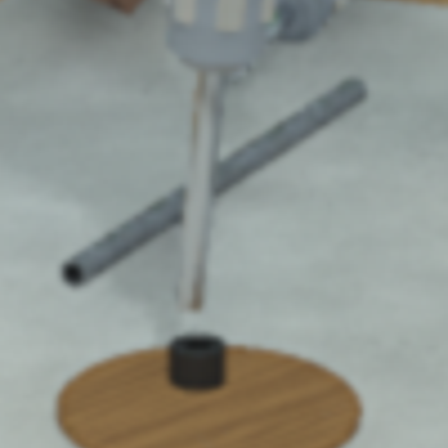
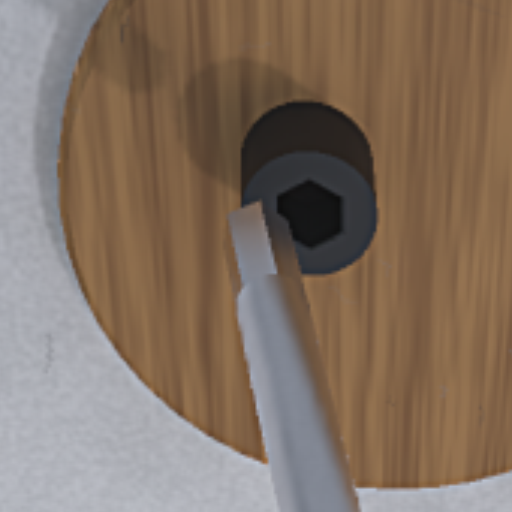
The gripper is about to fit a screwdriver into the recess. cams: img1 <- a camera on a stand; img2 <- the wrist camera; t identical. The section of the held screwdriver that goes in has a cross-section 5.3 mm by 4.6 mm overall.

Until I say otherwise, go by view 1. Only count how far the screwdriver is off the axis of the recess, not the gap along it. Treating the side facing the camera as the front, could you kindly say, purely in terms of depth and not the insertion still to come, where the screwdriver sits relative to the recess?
Behind it

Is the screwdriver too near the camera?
No

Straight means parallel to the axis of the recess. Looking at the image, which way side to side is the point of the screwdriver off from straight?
Left

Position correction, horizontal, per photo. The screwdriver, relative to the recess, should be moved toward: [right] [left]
Right

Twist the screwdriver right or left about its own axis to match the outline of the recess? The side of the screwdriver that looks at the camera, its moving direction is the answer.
right

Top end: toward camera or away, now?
toward

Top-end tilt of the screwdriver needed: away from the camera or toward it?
The top end needs tilting 4° away from the camera.
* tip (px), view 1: [189, 307]
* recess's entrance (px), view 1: [197, 344]
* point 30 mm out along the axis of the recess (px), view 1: [197, 192]
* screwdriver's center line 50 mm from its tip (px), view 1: [213, 59]
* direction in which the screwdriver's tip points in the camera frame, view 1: [-0.03, 0.90, 0.45]
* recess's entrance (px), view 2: [309, 215]
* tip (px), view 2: [254, 230]
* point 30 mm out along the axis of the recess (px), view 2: [322, 456]
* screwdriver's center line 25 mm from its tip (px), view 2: [301, 432]
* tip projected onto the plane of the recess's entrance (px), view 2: [253, 190]
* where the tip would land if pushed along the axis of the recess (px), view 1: [189, 335]
